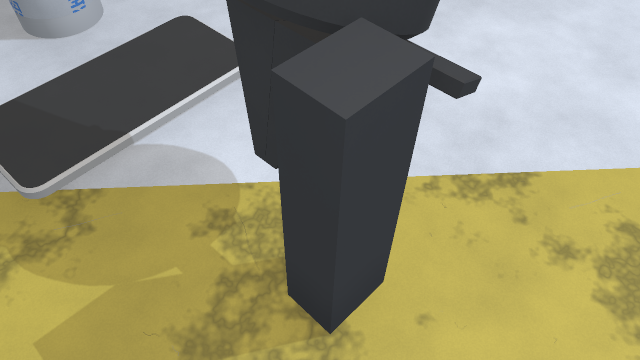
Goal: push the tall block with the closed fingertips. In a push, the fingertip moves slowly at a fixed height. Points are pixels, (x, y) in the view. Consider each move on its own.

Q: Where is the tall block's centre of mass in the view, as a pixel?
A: (342, 205)

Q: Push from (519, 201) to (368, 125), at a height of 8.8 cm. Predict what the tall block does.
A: It starts to tip over.

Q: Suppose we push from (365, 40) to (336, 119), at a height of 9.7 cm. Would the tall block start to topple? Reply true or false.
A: true
